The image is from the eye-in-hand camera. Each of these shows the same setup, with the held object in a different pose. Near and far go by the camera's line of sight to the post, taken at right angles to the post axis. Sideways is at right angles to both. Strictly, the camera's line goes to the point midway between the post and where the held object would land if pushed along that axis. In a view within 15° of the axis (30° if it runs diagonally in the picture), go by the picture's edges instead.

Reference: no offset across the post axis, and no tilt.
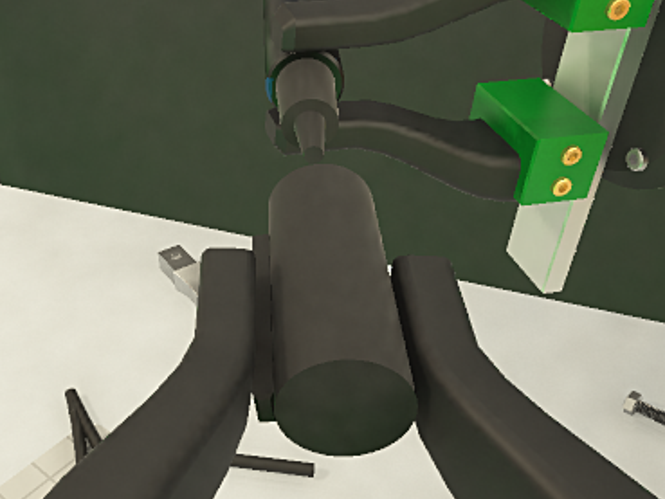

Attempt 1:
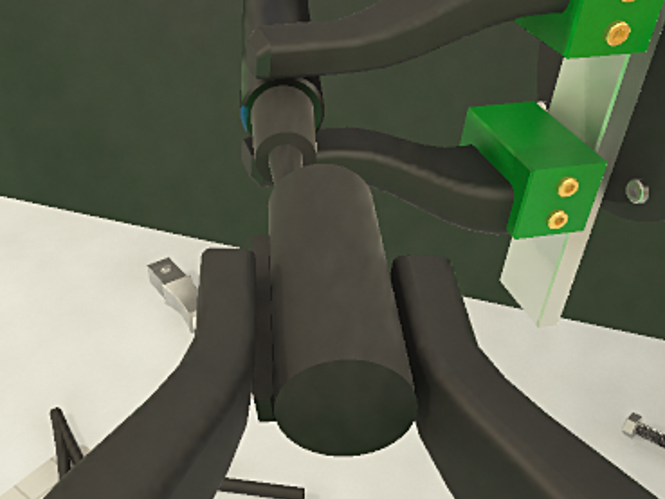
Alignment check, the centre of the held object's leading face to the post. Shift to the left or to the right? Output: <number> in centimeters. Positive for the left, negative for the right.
0.5
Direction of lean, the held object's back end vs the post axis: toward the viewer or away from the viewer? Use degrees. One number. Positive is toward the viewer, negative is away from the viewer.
0
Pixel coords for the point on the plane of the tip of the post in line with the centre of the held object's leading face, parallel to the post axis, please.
(318, 196)

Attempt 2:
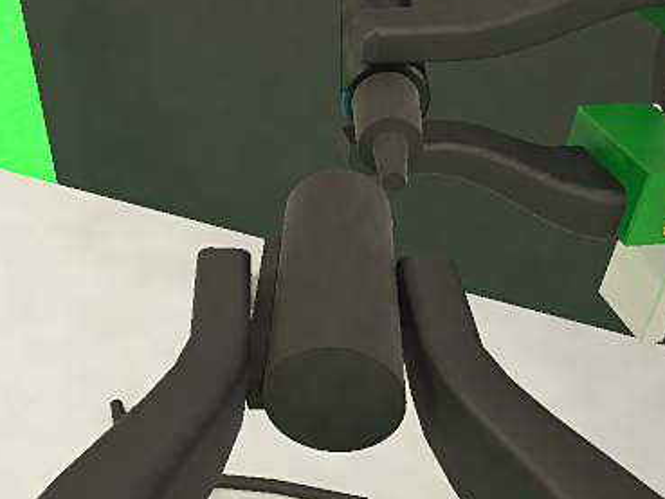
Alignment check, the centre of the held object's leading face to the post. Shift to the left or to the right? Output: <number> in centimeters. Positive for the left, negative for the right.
-0.9
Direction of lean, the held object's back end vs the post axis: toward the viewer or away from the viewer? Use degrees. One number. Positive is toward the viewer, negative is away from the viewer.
3
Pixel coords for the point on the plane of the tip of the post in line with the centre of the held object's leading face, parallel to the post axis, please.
(337, 210)

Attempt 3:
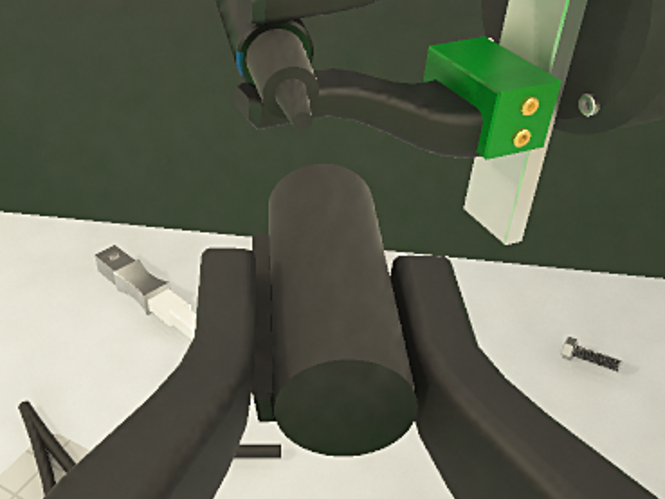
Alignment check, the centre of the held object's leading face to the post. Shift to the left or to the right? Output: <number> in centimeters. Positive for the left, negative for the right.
-0.3
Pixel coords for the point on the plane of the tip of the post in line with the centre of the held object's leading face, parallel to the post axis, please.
(296, 147)

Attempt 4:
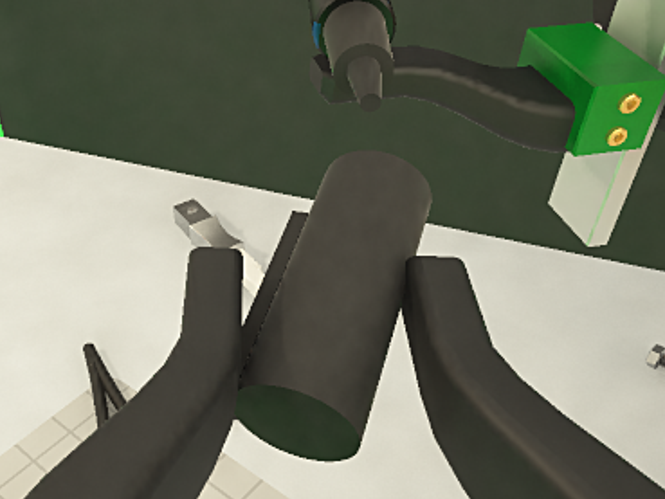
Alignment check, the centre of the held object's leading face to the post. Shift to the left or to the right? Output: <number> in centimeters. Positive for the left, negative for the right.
-0.2
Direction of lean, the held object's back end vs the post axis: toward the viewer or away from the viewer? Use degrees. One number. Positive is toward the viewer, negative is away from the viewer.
-5
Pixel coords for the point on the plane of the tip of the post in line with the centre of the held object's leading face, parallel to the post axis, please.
(365, 129)

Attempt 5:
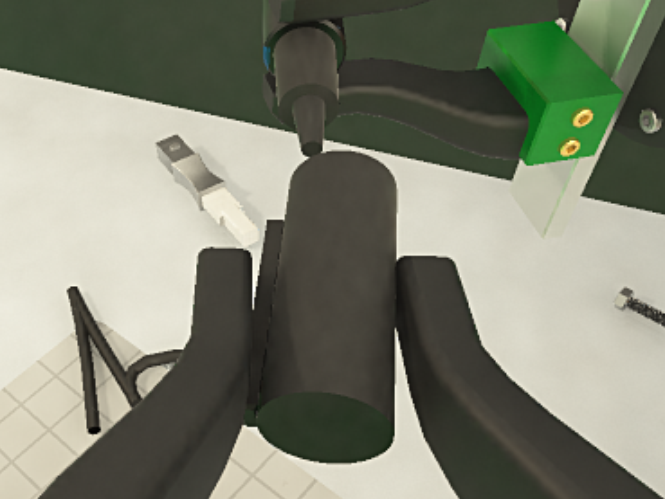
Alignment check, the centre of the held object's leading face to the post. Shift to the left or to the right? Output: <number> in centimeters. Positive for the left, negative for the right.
0.4
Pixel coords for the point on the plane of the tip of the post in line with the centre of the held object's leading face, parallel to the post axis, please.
(337, 141)

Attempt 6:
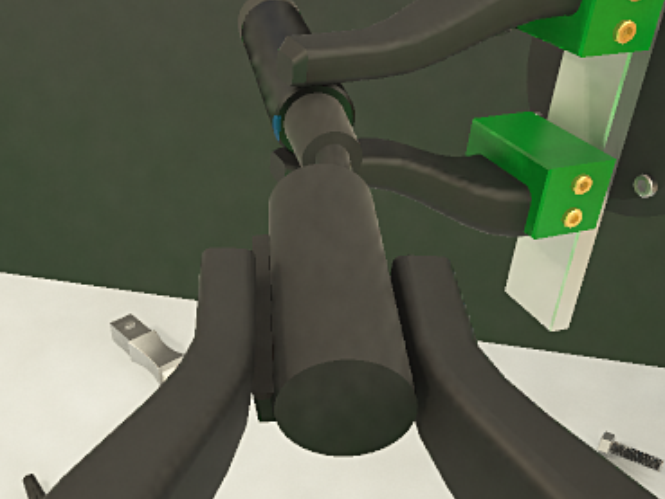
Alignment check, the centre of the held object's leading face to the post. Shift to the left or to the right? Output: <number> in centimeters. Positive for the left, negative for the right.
-0.5
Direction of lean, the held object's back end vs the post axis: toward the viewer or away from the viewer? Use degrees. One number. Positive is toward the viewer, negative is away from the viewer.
-2
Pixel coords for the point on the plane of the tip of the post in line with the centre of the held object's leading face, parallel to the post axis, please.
(315, 195)

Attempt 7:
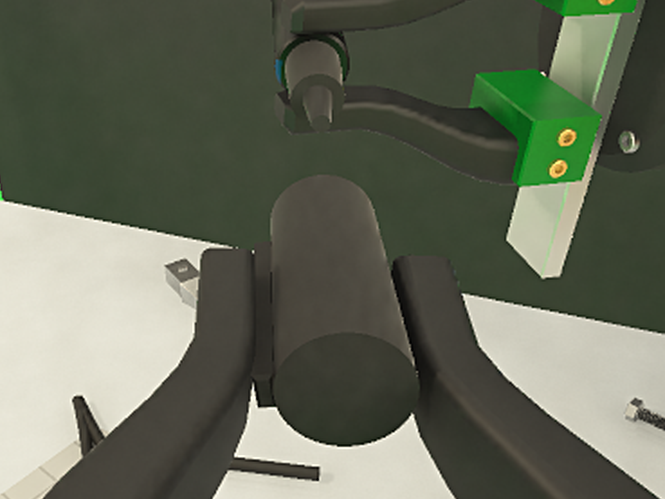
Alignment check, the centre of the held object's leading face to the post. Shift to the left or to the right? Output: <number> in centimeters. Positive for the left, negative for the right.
-0.2
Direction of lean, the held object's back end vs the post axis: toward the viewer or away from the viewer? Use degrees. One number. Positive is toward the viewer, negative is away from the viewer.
5
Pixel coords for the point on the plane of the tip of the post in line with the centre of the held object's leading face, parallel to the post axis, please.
(312, 142)
